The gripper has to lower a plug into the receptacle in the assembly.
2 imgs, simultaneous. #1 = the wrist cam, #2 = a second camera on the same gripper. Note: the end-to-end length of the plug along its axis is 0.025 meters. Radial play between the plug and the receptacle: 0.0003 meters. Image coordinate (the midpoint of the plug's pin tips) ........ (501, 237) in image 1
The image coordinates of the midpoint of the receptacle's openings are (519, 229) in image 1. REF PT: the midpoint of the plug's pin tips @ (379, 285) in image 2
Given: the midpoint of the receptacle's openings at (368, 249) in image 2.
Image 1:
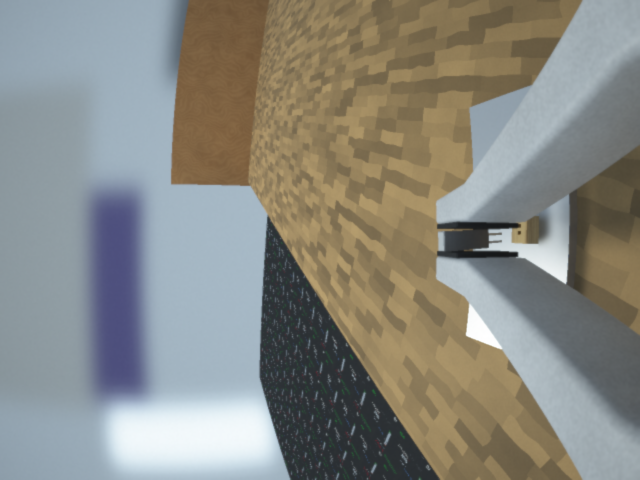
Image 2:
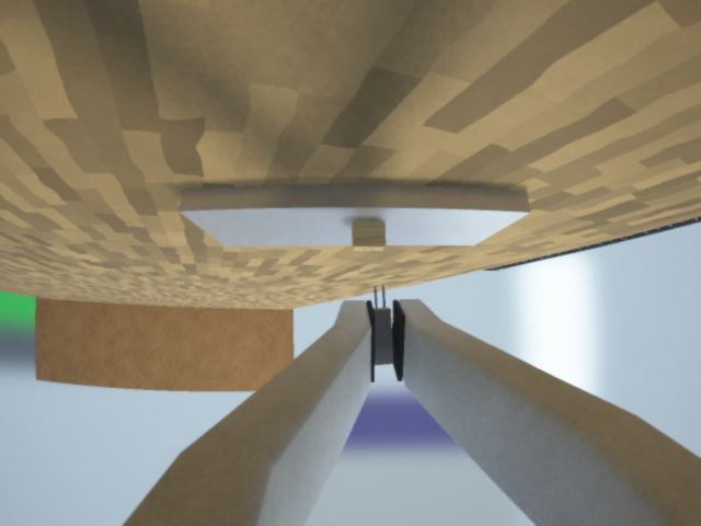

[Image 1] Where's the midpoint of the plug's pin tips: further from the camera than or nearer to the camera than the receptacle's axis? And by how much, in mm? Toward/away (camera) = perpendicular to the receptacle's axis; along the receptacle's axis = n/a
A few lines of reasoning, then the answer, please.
Image 1: tip at (501, 237), receptacle at (519, 229)
Image 2: tip at (379, 285), receptacle at (368, 249)
Let g be the gap along the axis, d the offset away from image 1's camera, and s the offset downward in image 1
s ≈ 3.0 mm
In image 1 it looks 6.2 mm out along the axis: 0.58 g + 0.82 d - 0.02 s = 6.2
In image 2 it looks 11.5 mm out along the axis: 0.98 g + 0.2 d + 0.02 s = 11.5
Solving: g = 11.8 mm, d = -0.7 mm
Answer: Nearer, 0.7 mm

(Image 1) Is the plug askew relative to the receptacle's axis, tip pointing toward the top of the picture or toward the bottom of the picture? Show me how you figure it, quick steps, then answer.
Tip at (501, 237)
20 mm back along its center line: (454, 240)
If it were straight, that would be at (460, 237)
The difference has a component of 3.7 px toward the bottom of the picture
At about 3.31 px/mm, that's 3.7 / 3.31 = 1.1 mm
Its rear end leans asin(1.1 / 20) = 3° that way, so its tip points toward the top of the picture
Answer: Up

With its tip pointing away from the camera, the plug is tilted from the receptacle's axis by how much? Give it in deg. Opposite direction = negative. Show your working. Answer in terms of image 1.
Tip at (501, 237)
20 mm back along its center line: (454, 240)
If it were straight, that would be at (460, 237)
The difference has a component of 6.5 px further from the camera
At about 2.23 px/mm, that's 6.5 / 2.23 = 2.9 mm
Its rear end leans asin(2.9 / 20) = 8° that way, so its tip points nearer to the camera
Answer: -8

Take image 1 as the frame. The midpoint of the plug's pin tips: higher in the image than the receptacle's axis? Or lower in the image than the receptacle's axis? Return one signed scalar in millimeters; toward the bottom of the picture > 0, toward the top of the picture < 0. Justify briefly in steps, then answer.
Tip at (501, 237), receptacle at (519, 229)
Gap along the axis ≈ 11.9 mm
Pushed straight in, it lands at (520, 237)
Its miss has a component of 8.3 px toward the bottom of the picture
Scale that way ≈ 2.78 px/mm
Offset = 8.3 / 2.78 = 3.0 mm
Answer: +3.0

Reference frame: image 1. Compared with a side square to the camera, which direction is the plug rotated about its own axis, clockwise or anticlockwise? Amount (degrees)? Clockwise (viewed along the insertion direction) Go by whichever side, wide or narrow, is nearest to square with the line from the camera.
Can't tell exactly from this view: probably between 16° clockwise and 17° anticlockwise. A closer look or another angle would help.
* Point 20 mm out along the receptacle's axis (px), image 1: (484, 228)
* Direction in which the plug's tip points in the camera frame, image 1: [0.98, -0.05, 0.20]
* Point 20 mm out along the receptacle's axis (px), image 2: (369, 311)
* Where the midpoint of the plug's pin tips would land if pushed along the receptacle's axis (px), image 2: (377, 248)
